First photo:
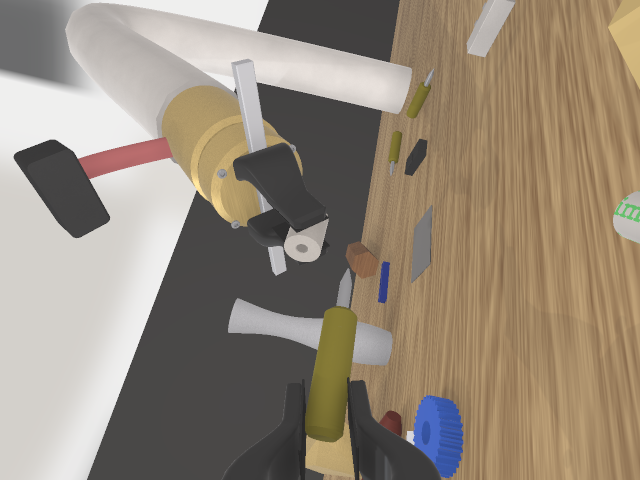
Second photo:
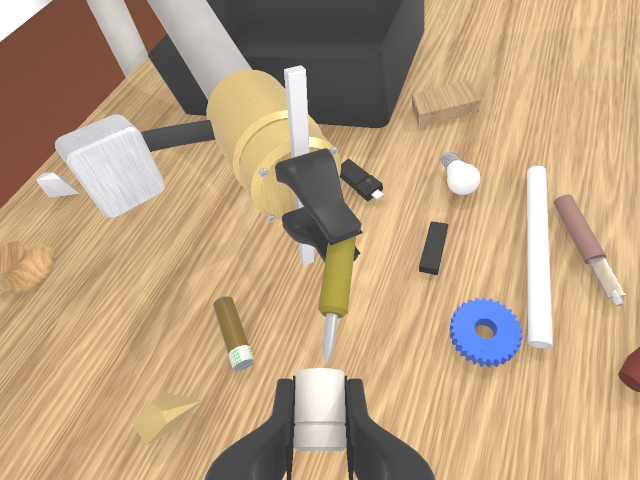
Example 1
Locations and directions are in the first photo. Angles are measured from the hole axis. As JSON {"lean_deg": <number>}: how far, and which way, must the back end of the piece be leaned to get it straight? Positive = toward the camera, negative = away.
{"lean_deg": 8}
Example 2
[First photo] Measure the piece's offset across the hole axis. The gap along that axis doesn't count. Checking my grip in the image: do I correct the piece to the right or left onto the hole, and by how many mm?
Left, 22 mm
